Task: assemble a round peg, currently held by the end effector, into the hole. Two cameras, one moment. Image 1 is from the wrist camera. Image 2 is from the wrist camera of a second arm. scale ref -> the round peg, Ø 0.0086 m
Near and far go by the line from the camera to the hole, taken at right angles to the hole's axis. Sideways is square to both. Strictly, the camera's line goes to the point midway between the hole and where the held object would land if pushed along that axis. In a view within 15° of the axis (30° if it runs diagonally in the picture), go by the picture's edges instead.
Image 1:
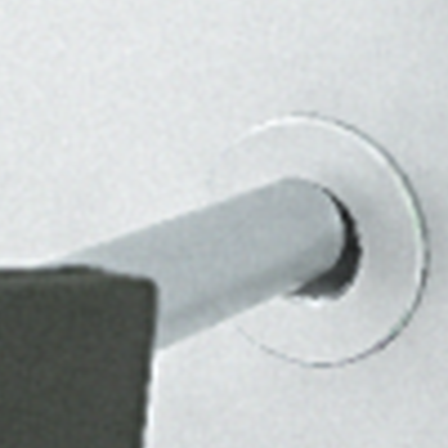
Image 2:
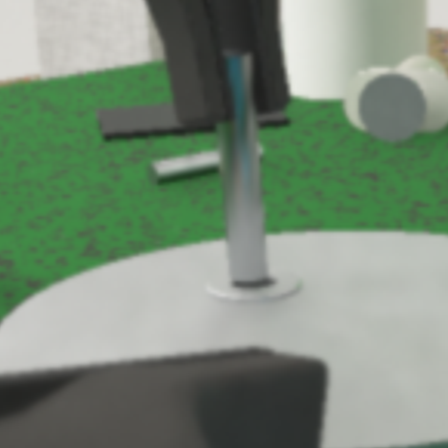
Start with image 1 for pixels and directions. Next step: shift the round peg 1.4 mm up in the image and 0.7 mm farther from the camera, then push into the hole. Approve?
Not yet. That move goes the wrong way. Tilt the round peg's back end 3° closer to the camera, pivoting on its tip. Move the round peg 1.4 mm down in the image and 0.7 mm farther from the camera. Then slide it straight in.
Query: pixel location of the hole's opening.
[304, 244]
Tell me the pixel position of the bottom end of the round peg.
[297, 229]
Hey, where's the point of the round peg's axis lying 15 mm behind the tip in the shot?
[192, 271]
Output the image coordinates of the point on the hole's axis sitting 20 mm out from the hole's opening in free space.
[172, 302]
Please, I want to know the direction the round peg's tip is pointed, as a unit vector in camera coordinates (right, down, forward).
[0.49, -0.21, 0.85]
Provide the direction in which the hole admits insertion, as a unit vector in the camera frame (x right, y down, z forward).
[0.45, -0.20, 0.87]
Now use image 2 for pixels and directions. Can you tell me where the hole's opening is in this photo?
[253, 281]
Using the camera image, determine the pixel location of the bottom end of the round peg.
[249, 274]
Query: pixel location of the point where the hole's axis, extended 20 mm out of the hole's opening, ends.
[249, 191]
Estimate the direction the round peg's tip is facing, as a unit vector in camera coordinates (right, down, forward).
[0.09, 0.94, 0.32]
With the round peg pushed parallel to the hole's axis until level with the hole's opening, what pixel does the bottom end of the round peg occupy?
[249, 280]
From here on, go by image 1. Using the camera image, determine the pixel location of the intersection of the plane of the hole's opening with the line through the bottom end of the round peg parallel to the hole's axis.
[304, 226]
